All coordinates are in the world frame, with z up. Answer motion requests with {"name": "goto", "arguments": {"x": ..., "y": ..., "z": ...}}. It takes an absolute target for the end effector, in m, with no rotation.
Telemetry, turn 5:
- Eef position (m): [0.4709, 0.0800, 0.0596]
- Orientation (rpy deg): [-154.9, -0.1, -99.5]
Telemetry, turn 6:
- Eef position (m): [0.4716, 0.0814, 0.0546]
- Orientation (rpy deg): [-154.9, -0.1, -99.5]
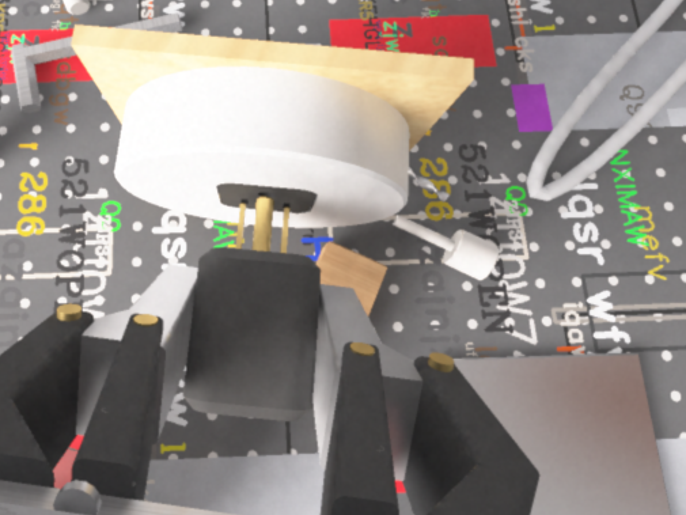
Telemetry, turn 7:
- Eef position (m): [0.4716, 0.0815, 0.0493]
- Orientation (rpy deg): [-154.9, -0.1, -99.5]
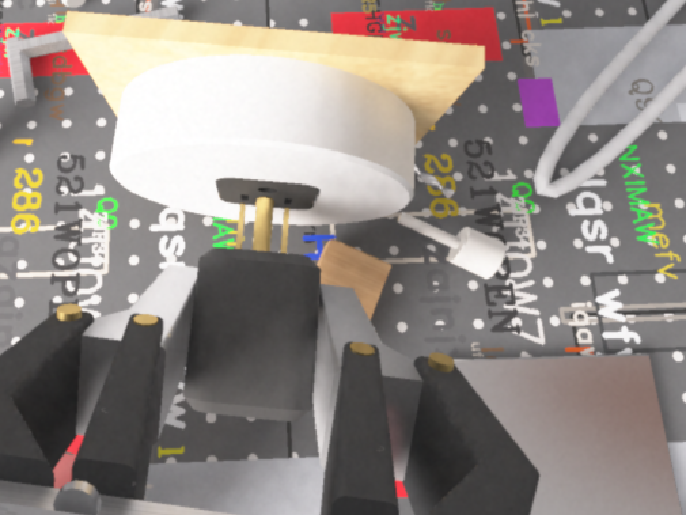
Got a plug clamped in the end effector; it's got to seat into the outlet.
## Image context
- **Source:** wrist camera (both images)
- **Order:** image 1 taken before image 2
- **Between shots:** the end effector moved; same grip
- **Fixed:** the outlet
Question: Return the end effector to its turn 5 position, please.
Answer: {"name": "goto", "arguments": {"x": 0.4709, "y": 0.0800, "z": 0.0596}}
